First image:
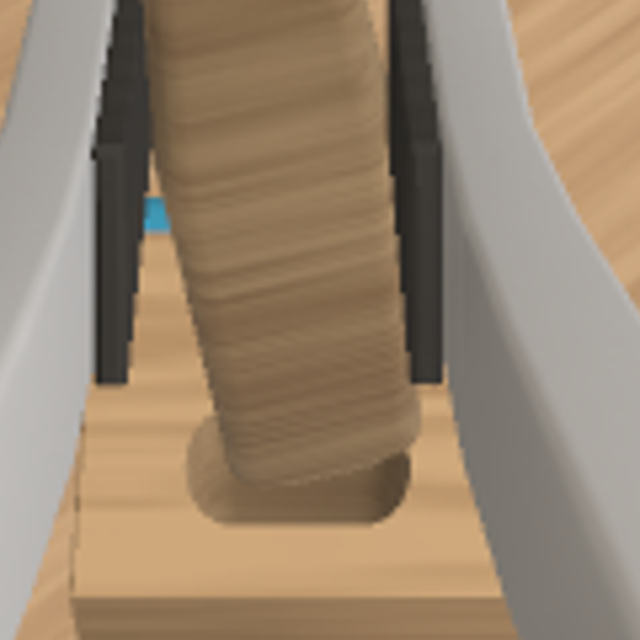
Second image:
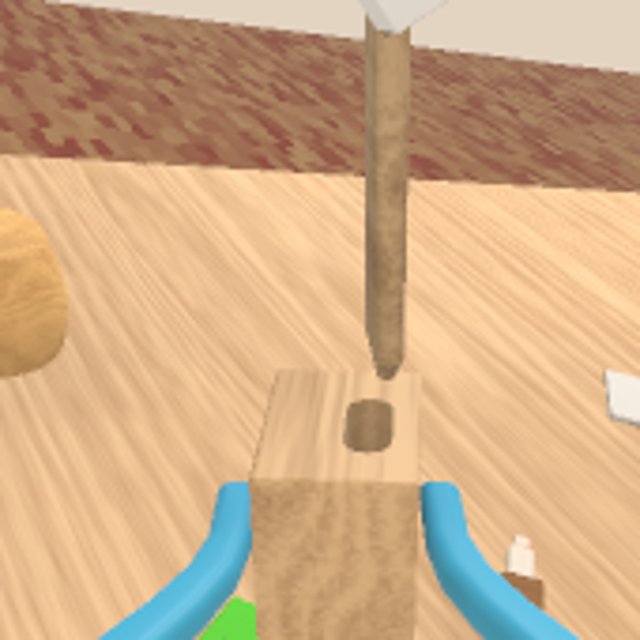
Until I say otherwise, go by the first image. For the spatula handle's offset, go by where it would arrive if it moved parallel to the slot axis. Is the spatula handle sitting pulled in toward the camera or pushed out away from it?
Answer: Pulled in toward the camera, 2.1 mm.

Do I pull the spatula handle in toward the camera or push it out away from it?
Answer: Push it out away from the camera, 2.1 mm.

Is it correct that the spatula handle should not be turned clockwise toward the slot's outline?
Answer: No

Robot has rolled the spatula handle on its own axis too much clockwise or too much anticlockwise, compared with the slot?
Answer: anticlockwise

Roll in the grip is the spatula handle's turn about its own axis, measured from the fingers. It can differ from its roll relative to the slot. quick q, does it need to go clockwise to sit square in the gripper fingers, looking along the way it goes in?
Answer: yes

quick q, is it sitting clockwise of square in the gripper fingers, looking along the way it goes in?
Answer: no

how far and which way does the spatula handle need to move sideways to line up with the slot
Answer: 2.2 mm left

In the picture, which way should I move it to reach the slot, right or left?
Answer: left

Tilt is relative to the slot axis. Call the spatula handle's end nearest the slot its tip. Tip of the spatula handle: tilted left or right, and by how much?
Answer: Right by 4°

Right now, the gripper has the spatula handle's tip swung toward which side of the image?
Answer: Right

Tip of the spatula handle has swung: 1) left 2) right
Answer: 2
